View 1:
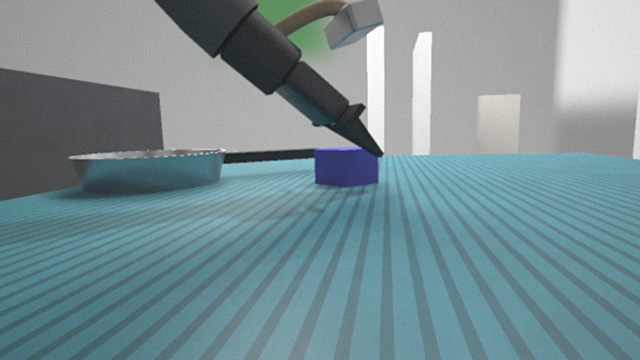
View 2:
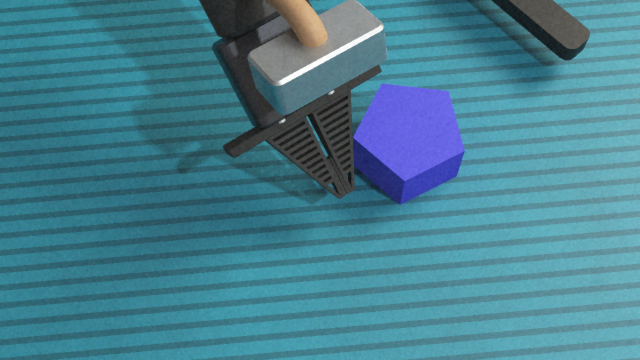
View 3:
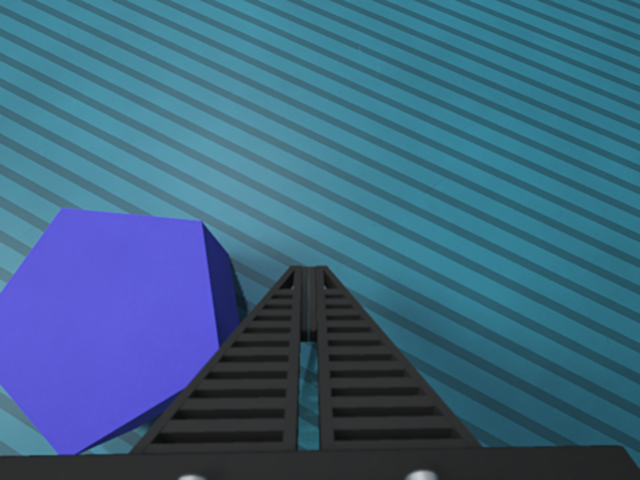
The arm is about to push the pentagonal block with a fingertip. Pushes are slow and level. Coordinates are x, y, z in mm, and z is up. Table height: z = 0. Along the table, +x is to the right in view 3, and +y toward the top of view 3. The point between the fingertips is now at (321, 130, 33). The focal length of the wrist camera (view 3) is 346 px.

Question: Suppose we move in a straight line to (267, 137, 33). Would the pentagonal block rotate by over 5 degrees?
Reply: Yes
